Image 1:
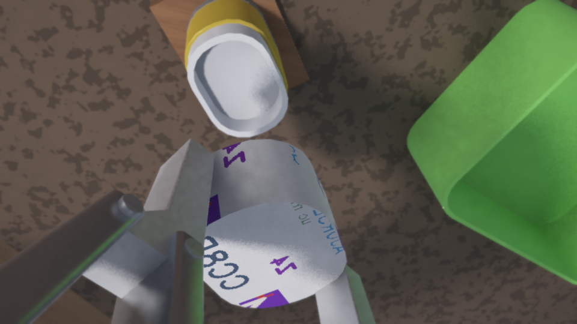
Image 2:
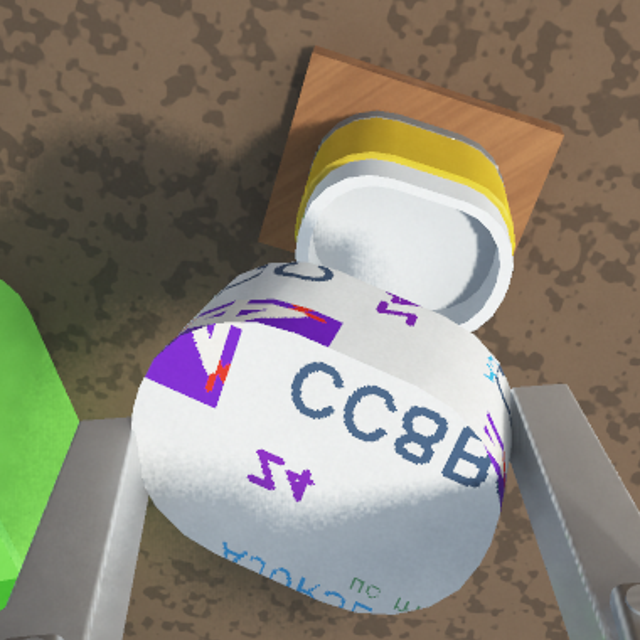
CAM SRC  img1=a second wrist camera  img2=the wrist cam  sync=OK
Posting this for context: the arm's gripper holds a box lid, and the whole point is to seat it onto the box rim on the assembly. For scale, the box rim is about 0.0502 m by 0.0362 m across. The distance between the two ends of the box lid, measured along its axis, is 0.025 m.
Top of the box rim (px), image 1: [239, 88]
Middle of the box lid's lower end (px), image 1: [259, 199]
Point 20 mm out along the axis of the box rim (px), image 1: [241, 111]
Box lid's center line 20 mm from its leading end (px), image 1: [269, 248]
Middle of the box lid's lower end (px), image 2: [349, 396]
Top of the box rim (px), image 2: [404, 260]
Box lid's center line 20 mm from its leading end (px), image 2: [317, 458]
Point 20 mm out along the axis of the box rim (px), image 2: [403, 299]
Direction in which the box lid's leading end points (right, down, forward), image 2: [0.22, -0.39, 0.90]
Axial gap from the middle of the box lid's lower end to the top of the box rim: 65 mm
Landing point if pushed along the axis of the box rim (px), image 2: [366, 247]
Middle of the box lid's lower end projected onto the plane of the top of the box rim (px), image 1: [247, 106]
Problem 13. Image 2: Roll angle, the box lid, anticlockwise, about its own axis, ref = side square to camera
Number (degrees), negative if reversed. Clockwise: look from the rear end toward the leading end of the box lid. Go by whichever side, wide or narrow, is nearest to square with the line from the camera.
+4
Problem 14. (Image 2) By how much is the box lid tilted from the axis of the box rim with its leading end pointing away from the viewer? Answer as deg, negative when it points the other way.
+3
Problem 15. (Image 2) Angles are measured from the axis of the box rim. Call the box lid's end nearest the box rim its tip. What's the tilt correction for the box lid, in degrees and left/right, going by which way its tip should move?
10° left
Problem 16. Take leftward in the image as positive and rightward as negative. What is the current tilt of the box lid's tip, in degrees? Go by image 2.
-10°
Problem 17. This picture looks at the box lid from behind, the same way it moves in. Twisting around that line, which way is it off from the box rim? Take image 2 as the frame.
Clockwise.
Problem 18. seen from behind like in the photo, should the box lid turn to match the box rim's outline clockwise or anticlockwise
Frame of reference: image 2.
anticlockwise
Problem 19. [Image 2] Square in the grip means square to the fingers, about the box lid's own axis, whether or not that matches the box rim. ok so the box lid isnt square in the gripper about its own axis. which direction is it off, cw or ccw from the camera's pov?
cw
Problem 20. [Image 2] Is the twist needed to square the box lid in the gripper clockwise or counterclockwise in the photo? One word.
counterclockwise
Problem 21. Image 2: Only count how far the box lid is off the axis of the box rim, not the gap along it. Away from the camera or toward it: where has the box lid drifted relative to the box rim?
Toward it
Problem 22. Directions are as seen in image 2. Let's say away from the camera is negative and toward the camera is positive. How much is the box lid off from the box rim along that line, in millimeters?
+3 mm
